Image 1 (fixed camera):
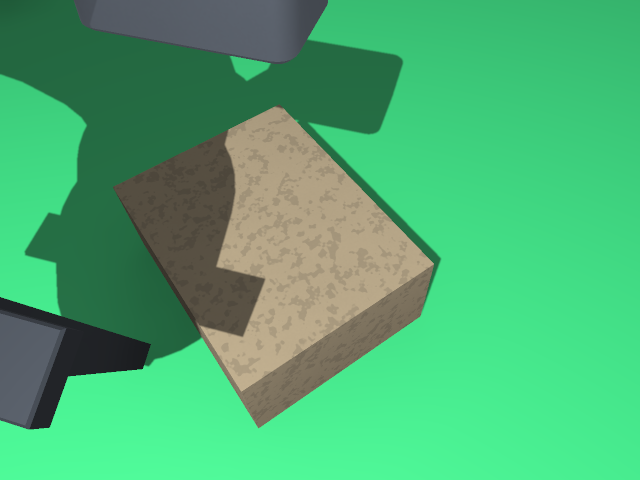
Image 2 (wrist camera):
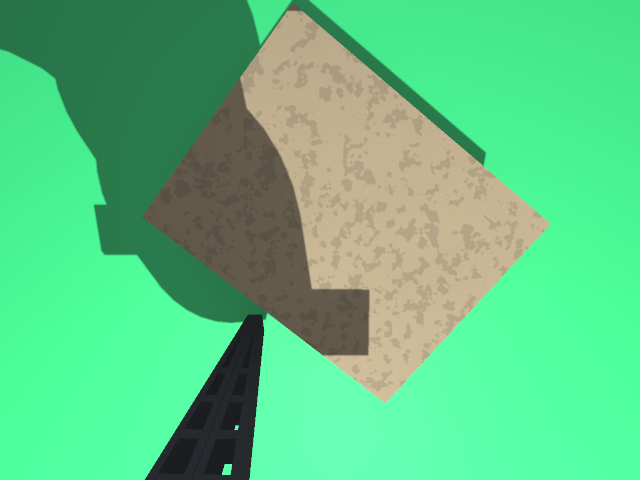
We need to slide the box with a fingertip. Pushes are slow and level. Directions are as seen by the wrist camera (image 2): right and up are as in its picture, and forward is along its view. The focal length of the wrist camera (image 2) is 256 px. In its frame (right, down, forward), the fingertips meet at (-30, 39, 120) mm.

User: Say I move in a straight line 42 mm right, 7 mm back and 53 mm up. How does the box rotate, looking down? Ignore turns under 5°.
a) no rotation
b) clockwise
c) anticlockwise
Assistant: a

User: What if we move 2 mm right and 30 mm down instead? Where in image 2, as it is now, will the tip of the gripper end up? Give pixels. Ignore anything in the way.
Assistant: (261, 386)

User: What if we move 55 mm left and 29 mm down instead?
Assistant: (138, 383)

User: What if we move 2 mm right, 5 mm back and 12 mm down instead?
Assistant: (258, 352)
